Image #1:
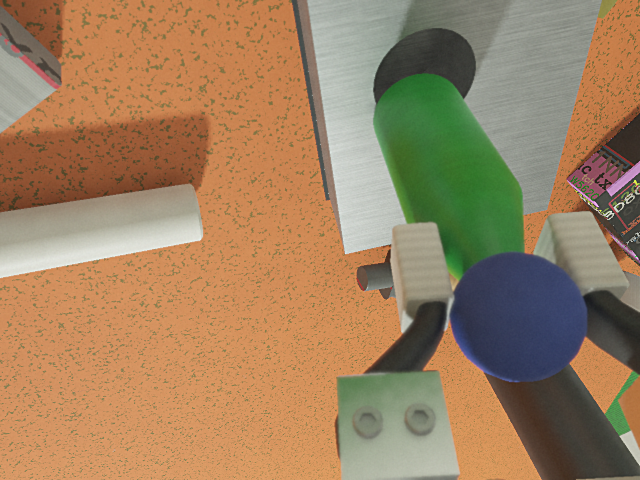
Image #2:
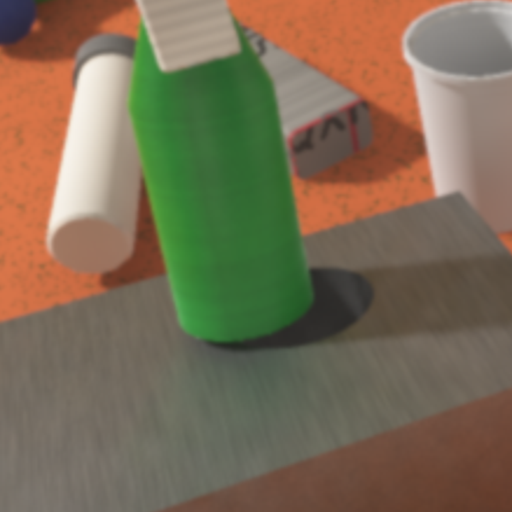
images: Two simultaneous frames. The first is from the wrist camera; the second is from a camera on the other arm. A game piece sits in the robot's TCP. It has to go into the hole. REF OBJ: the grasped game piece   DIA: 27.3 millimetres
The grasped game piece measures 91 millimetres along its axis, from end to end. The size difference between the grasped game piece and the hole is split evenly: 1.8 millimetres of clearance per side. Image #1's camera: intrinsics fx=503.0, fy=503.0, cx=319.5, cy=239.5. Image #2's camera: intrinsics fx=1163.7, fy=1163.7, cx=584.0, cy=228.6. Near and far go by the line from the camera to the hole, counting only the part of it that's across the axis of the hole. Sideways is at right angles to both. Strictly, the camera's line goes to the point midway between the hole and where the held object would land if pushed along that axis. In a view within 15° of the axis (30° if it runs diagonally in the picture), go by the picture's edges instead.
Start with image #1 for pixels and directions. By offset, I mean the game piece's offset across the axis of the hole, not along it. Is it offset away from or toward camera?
Away
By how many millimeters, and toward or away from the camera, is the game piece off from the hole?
8 mm away from the camera.
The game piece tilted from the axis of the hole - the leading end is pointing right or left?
right
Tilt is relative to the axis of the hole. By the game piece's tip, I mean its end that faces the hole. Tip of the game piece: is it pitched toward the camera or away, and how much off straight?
Away, 4.5°
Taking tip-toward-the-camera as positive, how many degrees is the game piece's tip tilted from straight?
-4.5 degrees
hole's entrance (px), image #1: [424, 80]
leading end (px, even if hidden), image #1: [416, 115]
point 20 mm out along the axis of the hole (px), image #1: [447, 116]
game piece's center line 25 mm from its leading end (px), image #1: [439, 160]
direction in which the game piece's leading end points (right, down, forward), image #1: [-0.10, -0.67, 0.74]
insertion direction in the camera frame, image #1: [-0.17, -0.70, 0.70]
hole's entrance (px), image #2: [300, 305]
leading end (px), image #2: [247, 308]
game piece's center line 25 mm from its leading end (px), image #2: [224, 199]
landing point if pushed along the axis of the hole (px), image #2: [249, 314]
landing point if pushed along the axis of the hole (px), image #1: [415, 113]
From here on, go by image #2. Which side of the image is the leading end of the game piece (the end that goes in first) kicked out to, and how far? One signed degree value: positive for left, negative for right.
3.1°
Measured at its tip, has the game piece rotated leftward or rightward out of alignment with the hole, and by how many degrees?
Leftward, 3.1°
